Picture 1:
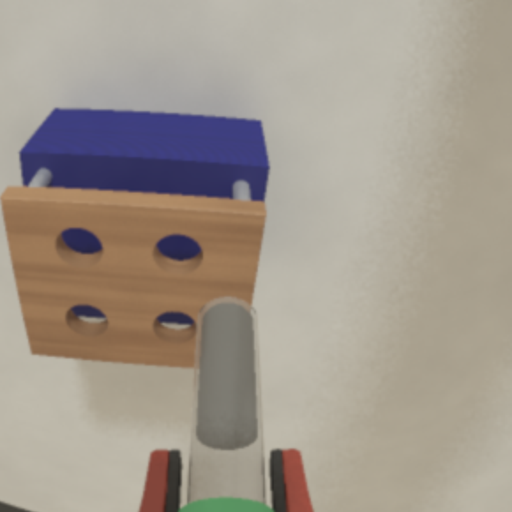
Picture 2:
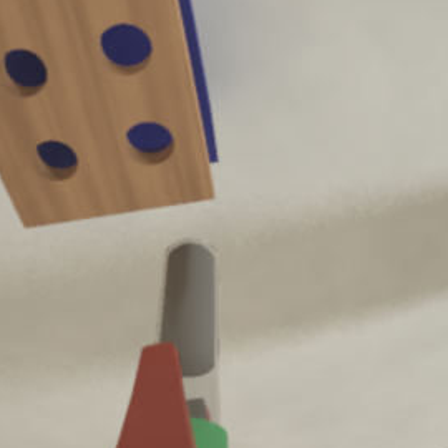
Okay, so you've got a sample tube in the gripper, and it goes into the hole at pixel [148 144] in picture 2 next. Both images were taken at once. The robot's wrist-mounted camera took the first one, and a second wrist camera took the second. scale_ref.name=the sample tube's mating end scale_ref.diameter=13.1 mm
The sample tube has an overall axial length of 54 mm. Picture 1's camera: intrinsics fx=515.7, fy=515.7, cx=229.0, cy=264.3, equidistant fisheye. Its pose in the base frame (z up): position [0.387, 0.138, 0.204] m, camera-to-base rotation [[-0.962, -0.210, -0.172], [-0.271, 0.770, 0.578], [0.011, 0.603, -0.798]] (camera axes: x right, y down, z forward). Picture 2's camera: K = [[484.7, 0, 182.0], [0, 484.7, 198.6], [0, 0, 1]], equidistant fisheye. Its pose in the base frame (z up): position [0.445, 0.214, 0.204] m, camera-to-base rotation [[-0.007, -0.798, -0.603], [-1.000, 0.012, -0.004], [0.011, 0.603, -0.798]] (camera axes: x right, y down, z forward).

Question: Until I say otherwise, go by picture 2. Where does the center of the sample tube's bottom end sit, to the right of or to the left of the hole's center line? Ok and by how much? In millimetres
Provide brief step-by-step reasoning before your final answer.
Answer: Leading end at [191, 256], hole at [148, 144]
Gap along the axis ≈ 33.3 mm
Pushed straight in, it lands at [188, 176]
Its miss has a component of 40.4 px to the right
Scale that way ≈ 3.53 px/mm
Offset = 40.4 / 3.53 = 11.4 mm
Answer: 11.4 mm right

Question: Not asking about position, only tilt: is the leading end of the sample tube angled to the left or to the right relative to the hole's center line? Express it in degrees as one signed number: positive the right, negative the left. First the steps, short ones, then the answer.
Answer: Leading end at [191, 256]
30 mm back along its center line: [186, 362]
If it were straight, that would be at [194, 362]
The difference has a component of 8.6 px to the left
At about 5.18 px/mm, that's 8.6 / 5.18 = 1.7 mm
Its rear end leans asin(1.7 / 30) = 3° that way, so its leading end points to the right
Answer: 3

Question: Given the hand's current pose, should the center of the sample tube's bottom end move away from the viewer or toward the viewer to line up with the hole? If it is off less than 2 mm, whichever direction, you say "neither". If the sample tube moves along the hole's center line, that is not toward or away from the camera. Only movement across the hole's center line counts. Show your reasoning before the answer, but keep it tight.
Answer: Picture 2: leading end at [191, 256], hole at [148, 144]
Picture 1: leading end at [227, 316], hole at [177, 255]
Let g be the gap along the axis, d the offset away from picture 2's camera, and s the offset to the right in picture 2
s ≈ 11.4 mm
In picture 2 it looks 25.3 mm out along the axis: 0.51 g + 0.86 d - 0.07 s = 25.3
In picture 1 it looks 12.3 mm across the axis (right is positive): 0.99 d + 0.16 s = 12.3
Solving: g = 33.3 mm, d = 10.6 mm
Answer: Toward
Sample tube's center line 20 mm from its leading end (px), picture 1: [227, 390]
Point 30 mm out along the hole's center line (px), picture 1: [169, 330]
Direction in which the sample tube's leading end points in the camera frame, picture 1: [0.00, -0.64, 0.76]
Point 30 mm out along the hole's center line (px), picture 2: [142, 211]
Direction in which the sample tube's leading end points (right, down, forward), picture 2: [0.04, -0.60, 0.80]
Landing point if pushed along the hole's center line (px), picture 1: [226, 231]

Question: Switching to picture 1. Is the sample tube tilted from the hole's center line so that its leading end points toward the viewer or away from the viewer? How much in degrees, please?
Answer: 3° toward

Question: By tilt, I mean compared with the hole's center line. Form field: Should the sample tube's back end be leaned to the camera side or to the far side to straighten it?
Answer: The back end should be leaned 3° to the camera side.

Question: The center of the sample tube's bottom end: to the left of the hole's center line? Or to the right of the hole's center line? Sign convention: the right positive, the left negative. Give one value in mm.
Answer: 13.0
